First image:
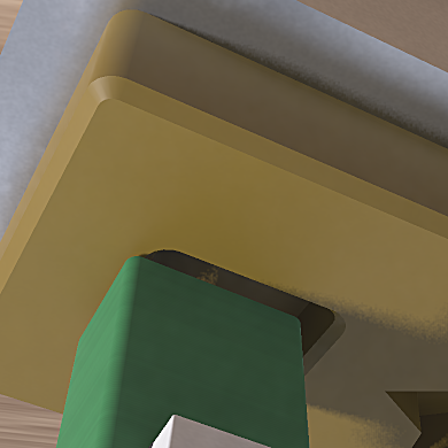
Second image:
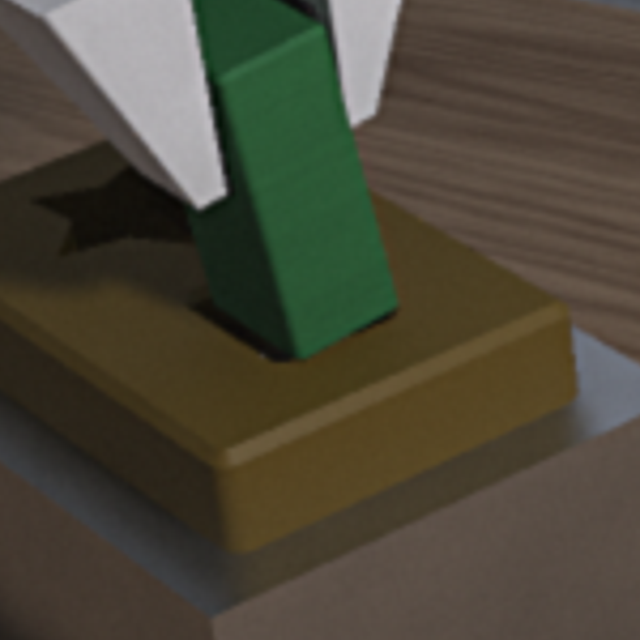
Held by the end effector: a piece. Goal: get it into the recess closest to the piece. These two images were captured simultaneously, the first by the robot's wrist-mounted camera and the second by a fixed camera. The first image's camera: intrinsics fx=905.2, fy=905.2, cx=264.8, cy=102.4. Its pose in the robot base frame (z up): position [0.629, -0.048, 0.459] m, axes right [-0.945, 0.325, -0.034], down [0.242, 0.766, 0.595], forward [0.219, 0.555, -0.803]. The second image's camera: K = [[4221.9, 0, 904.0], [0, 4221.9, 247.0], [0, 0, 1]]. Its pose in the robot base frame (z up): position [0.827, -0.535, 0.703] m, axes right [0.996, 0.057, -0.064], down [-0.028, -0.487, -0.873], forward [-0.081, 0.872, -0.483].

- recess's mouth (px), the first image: (220, 331)
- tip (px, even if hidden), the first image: (189, 329)
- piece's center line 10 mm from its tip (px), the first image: (185, 382)
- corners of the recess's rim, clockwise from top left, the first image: (160, 252), (341, 321), (272, 399), (102, 340)
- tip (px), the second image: (306, 307)
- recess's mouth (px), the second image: (289, 304)
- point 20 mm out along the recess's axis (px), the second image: (272, 196)
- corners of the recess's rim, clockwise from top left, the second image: (185, 298), (297, 251), (395, 311), (282, 361)
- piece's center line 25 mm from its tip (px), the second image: (270, 177)
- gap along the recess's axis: 1.3 mm
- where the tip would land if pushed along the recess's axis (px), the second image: (307, 313)
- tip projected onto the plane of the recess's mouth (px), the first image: (190, 322)
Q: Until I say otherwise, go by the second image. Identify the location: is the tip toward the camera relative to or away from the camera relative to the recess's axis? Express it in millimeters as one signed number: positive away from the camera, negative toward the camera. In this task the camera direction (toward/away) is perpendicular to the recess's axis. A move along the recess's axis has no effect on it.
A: -3.9
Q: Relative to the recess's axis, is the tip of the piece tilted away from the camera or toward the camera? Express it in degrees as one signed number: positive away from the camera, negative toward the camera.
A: 3
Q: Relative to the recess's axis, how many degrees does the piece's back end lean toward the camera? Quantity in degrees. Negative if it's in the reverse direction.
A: 3
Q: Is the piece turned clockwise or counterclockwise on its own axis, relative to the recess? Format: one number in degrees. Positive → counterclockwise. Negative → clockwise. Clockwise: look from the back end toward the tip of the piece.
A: -1
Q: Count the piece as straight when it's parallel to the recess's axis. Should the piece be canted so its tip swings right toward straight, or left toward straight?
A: Left
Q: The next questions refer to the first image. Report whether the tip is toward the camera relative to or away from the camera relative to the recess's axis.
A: toward
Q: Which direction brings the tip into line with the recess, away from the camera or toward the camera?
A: away
